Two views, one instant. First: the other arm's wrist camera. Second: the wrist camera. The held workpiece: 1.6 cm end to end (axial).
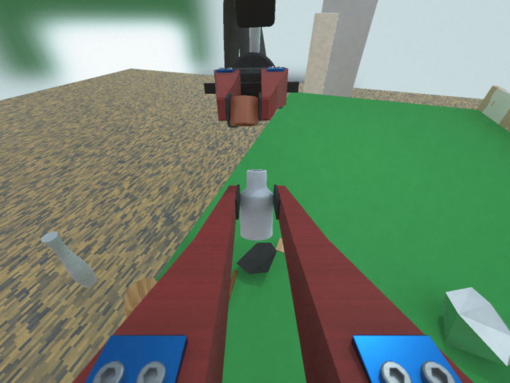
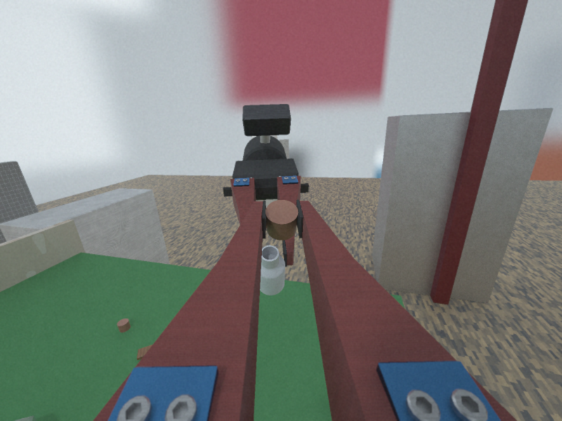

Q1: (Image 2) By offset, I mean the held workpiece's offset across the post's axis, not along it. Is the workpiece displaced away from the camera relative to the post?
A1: No
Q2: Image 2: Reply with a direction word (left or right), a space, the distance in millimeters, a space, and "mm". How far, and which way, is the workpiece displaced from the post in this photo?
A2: right 8 mm
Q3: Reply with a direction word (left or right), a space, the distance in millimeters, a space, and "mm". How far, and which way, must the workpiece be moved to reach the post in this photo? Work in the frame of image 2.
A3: left 8 mm
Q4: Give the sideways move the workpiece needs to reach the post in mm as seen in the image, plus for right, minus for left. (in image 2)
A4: -8 mm
